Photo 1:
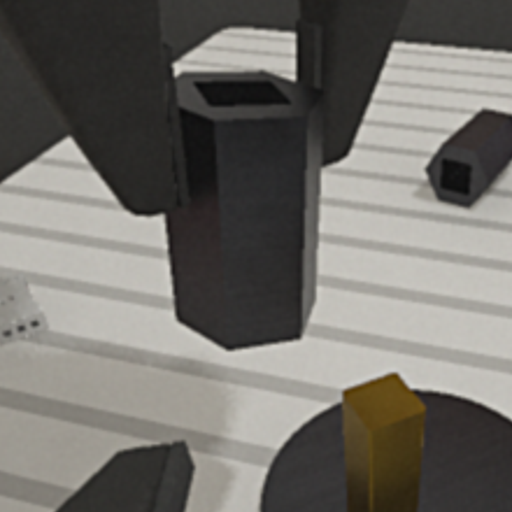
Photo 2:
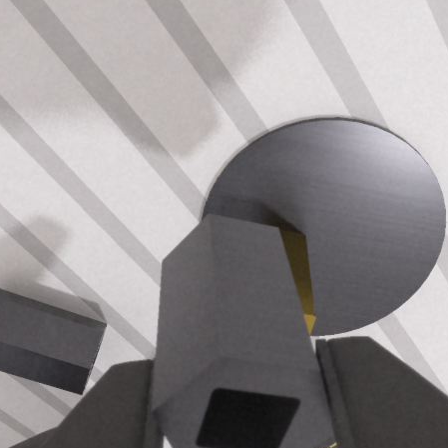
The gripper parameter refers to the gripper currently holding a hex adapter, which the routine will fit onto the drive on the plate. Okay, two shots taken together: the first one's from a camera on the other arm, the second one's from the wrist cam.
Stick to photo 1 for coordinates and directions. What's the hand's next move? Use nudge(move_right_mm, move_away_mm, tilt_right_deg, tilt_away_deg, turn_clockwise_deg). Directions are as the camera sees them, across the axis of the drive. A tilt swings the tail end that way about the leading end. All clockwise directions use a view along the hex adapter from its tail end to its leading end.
nudge(25.0, -15.0, -6, -4, -5)
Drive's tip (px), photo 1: (383,400)
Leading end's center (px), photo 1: (248,312)
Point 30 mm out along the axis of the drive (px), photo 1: (385,270)
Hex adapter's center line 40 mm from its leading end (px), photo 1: (241,99)
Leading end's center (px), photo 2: (228,271)
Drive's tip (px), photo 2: (285,331)
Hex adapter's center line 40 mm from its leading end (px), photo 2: (245,417)
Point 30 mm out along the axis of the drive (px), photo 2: (289,421)
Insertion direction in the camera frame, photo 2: [0.05, -0.64, 0.77]
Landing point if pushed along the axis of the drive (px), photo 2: (231,241)
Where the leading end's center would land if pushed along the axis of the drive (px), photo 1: (255,359)
